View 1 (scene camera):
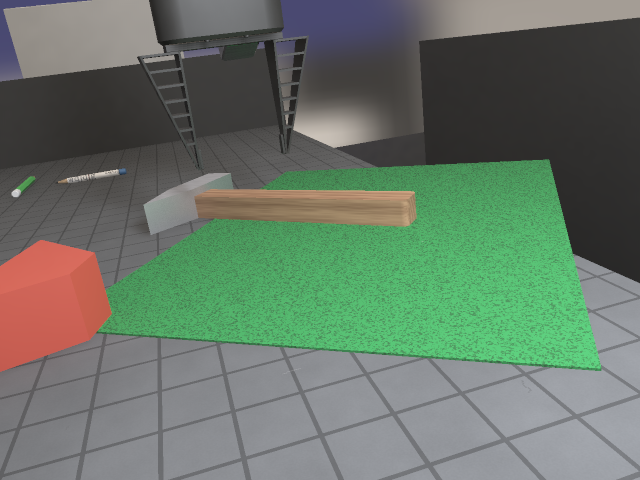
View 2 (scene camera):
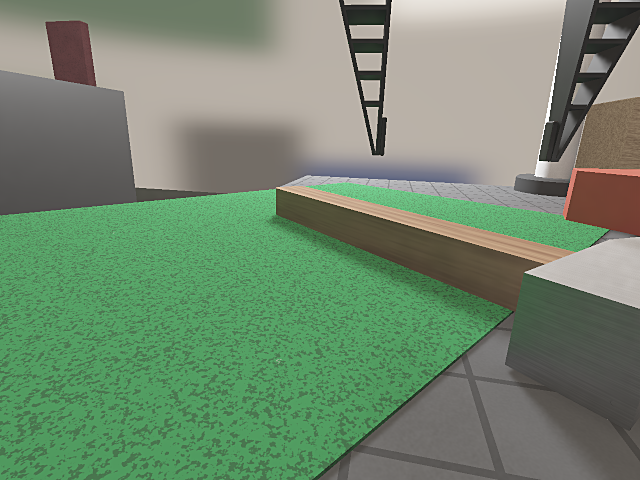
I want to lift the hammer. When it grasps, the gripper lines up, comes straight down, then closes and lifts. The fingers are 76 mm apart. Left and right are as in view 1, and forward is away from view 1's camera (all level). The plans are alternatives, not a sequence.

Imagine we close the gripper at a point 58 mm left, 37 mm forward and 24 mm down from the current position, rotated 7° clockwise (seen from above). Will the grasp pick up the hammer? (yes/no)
no

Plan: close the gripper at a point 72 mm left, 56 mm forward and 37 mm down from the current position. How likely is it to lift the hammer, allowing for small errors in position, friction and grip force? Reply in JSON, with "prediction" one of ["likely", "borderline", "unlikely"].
{"prediction": "unlikely"}

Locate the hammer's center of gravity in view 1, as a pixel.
(205, 199)

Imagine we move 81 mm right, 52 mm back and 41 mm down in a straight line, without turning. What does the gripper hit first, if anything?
The hammer

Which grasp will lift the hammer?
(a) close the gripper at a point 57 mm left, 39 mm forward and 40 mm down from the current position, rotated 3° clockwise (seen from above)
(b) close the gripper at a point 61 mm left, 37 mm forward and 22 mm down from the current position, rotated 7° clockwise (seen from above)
(a)

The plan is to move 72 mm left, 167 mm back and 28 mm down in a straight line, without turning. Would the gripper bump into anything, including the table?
Yes.
